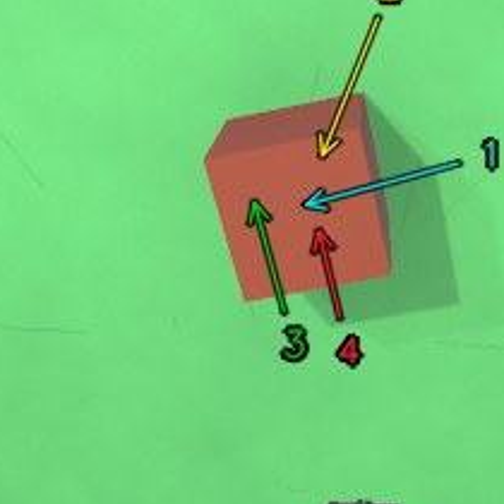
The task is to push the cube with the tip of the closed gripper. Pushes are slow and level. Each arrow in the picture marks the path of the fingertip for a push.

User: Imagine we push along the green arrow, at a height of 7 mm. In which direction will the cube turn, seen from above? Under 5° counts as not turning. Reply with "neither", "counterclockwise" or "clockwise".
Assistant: clockwise
